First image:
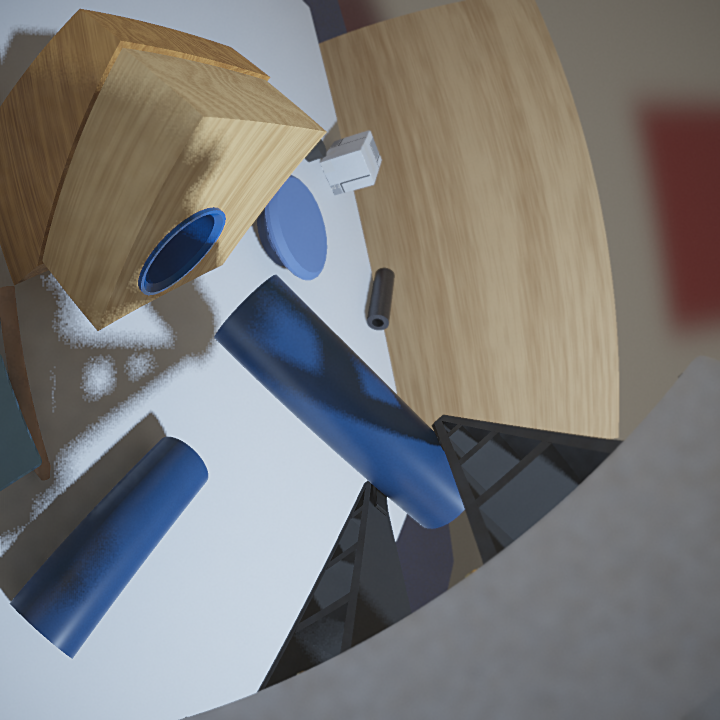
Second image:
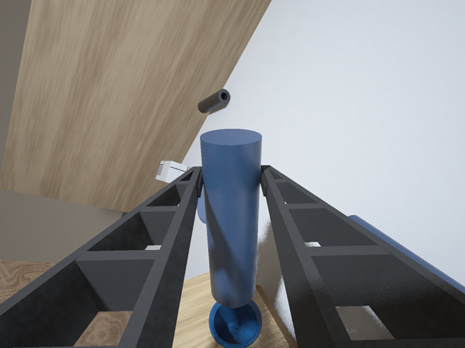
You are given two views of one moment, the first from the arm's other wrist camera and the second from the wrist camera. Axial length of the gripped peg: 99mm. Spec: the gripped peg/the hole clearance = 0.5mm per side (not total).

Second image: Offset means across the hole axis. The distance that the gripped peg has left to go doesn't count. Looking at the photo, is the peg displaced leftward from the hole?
Yes
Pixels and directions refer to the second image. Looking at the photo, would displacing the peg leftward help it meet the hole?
No
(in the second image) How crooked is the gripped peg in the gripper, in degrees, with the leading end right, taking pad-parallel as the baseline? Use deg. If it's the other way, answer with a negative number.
0
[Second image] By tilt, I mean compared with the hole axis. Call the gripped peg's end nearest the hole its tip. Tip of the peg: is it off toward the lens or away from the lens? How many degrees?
Toward the lens, 2°
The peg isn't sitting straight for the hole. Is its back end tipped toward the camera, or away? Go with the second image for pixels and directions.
Away
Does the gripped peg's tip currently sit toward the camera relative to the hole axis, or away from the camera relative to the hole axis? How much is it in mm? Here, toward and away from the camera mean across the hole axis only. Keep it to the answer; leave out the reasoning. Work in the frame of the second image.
4.6 mm away
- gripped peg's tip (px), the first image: (245, 306)
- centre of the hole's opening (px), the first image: (184, 253)
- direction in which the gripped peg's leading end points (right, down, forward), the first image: [-0.70, -0.69, -0.19]
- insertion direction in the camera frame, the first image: [-0.70, -0.70, -0.15]
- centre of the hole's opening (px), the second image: (235, 318)
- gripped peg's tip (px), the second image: (233, 286)
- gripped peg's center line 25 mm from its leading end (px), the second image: (232, 257)
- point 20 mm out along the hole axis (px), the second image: (235, 299)
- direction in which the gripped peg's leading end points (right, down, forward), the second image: [0.01, 0.91, 0.42]
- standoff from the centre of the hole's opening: 25.8 mm
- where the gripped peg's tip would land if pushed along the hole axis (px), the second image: (233, 311)
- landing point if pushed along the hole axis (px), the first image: (192, 251)
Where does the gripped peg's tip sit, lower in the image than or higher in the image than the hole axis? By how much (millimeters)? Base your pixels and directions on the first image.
2.2 mm higher
